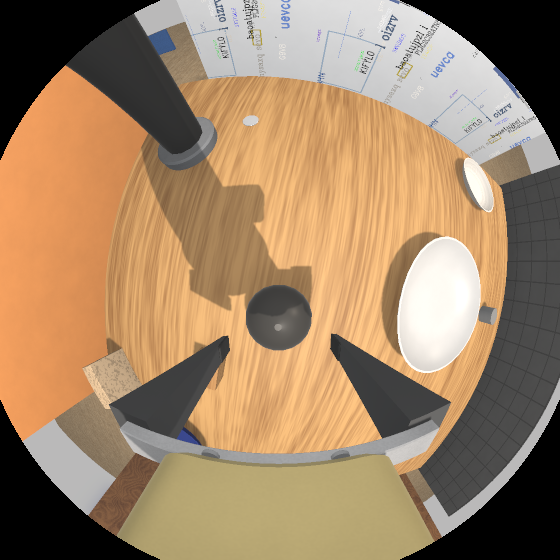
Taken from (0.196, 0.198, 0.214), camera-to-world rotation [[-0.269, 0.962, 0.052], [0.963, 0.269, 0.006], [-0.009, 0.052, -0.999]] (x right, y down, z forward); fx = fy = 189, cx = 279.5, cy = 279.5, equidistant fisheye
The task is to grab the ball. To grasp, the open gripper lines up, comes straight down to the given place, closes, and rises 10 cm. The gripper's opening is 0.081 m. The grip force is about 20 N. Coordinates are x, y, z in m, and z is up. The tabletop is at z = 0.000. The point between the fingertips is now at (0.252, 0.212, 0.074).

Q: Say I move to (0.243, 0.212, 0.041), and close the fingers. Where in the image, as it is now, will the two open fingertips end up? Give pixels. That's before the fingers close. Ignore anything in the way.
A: (240, 322) and (325, 320)

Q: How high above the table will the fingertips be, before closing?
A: 0.041 m

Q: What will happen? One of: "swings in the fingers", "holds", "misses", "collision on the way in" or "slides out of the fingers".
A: holds

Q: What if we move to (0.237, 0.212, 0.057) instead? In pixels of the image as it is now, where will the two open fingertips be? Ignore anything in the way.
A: (237, 321) and (331, 319)

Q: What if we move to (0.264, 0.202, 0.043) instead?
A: (226, 339) and (309, 339)

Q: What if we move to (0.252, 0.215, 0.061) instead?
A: (236, 338) and (330, 336)

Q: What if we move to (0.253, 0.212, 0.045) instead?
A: (236, 333) and (322, 331)

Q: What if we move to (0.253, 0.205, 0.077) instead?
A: (219, 343) and (323, 342)

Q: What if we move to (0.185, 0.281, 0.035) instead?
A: (326, 283) and (396, 281)

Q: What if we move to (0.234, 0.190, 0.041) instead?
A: (220, 307) and (305, 306)

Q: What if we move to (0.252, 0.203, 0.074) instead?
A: (219, 340) and (320, 339)
